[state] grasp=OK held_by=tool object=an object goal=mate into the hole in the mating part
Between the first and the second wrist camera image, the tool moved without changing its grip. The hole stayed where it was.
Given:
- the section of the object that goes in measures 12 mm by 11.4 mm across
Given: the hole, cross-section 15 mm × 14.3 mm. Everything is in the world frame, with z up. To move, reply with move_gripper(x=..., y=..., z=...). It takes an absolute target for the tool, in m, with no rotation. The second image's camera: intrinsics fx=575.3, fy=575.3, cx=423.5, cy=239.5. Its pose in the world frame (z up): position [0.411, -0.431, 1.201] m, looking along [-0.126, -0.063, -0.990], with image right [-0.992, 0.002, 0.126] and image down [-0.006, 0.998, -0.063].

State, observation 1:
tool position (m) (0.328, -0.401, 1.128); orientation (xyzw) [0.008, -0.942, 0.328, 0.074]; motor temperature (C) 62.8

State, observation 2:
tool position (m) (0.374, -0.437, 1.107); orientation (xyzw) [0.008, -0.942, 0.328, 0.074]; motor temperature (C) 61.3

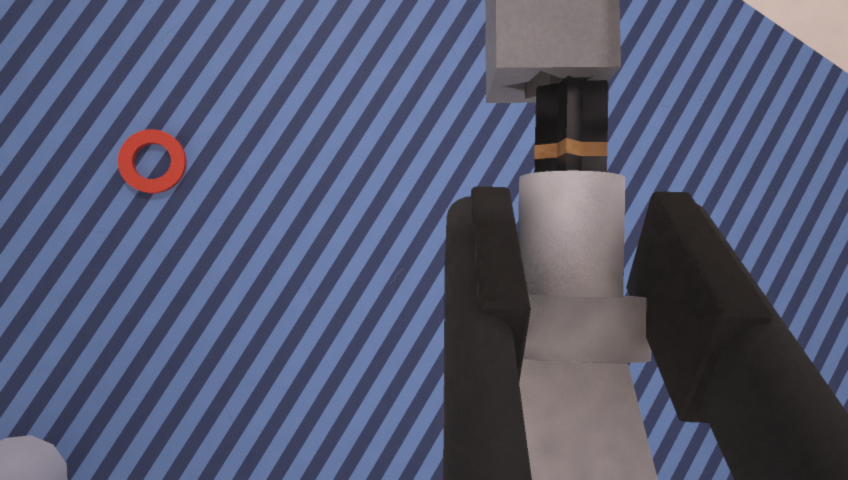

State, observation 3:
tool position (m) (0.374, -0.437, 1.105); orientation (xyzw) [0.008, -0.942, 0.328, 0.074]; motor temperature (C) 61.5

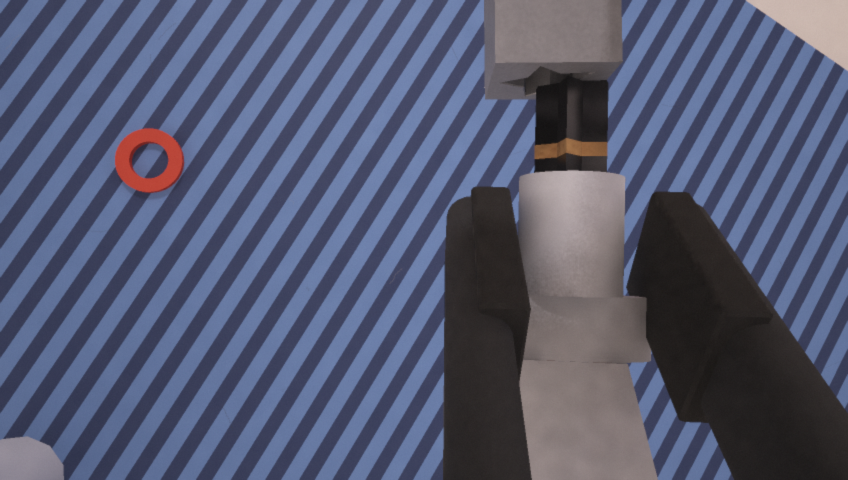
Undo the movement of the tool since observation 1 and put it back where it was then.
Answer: move_gripper(x=0.328, y=-0.401, z=1.128)
